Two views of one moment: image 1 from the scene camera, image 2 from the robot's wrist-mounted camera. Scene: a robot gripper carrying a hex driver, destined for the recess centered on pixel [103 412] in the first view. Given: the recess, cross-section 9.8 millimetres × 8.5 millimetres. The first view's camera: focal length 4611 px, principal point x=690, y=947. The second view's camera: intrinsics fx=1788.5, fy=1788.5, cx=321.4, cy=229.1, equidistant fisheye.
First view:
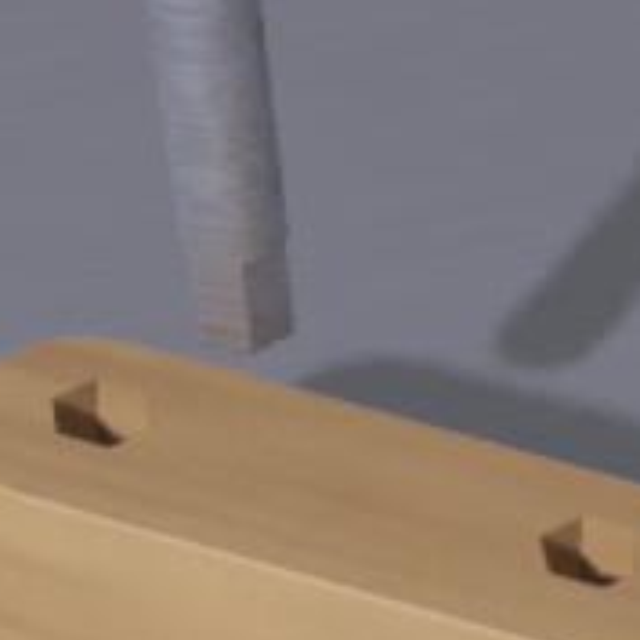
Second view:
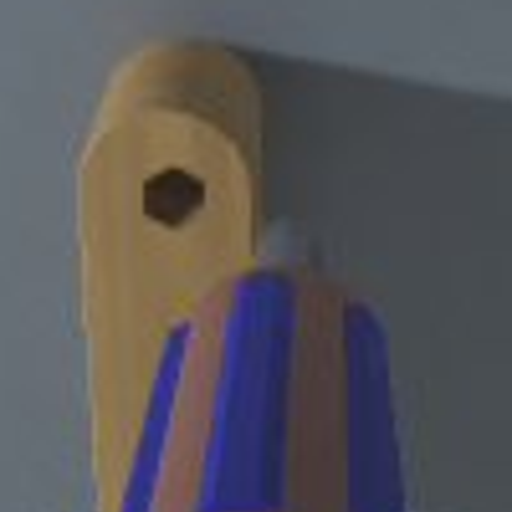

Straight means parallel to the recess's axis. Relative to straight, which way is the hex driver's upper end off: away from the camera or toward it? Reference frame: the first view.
Its upper end is off away from the camera.
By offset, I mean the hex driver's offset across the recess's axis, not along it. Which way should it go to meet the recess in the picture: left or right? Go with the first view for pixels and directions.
Left
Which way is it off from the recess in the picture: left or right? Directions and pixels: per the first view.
Right
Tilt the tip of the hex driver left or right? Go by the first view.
Left
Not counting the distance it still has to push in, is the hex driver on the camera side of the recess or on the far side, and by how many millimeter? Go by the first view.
On the far side, 11.5 mm.
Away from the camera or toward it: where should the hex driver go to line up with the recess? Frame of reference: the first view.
Toward it
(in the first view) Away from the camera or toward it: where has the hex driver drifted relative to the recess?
Away from it
